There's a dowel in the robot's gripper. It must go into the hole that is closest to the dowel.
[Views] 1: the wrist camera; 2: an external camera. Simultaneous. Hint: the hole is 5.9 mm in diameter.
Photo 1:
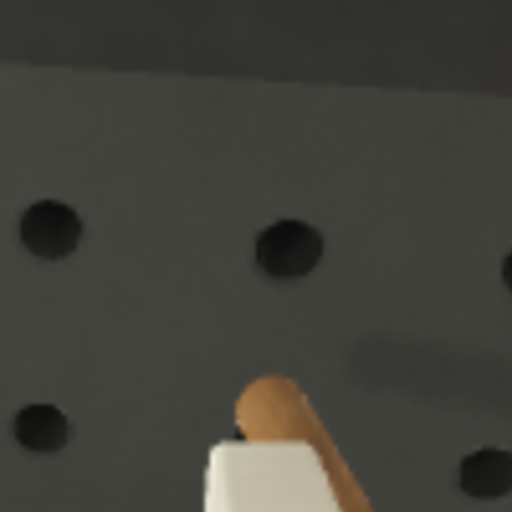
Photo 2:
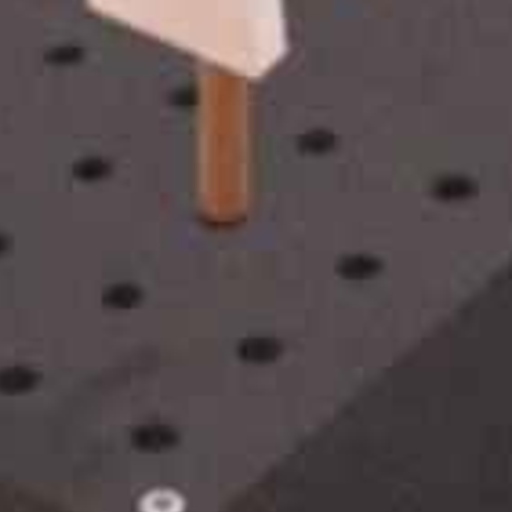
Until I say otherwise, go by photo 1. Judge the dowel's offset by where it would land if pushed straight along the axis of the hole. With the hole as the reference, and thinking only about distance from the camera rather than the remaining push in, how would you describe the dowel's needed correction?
Closer to the camera
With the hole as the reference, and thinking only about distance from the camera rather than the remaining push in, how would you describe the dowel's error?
Further from the camera than the target
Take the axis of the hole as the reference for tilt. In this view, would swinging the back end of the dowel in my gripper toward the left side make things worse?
No
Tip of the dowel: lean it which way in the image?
Right
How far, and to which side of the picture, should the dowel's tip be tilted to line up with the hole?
12° to the right
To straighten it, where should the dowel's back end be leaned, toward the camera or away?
It should be leaned away from the camera.
